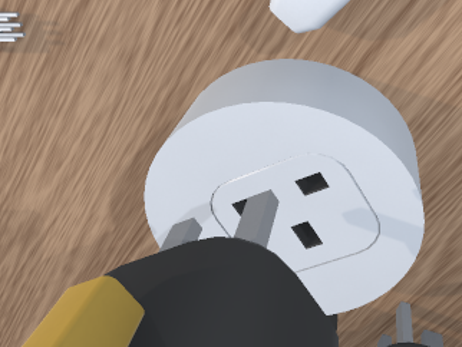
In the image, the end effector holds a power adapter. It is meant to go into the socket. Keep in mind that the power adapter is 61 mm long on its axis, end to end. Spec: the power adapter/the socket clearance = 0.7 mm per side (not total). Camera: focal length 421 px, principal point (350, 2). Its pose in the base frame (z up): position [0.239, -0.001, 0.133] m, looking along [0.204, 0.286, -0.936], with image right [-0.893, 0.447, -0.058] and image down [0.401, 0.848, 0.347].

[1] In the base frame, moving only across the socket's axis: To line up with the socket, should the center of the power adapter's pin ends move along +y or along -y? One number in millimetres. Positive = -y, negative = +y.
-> -16.0

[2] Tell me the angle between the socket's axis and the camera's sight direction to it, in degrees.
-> 48°

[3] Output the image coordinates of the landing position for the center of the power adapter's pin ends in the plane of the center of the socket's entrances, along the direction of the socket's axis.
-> (265, 181)

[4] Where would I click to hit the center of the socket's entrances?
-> (295, 218)

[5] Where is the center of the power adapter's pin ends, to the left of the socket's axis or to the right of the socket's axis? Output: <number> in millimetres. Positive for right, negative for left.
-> -11.5

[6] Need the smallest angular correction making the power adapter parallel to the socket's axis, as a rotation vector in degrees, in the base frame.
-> [0, 0, 0]

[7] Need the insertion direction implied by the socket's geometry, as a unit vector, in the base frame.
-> [0.00, 0.00, -1.00]

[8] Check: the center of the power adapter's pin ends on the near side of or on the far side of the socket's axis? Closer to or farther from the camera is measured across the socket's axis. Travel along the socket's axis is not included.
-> Near side

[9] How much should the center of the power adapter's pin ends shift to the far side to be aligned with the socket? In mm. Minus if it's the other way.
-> 11.1

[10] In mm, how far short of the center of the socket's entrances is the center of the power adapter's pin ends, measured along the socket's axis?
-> 19.2 mm

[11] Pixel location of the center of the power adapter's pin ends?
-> (245, 238)

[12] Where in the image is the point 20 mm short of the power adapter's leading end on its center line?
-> (217, 323)

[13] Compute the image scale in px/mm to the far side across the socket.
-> 2.5
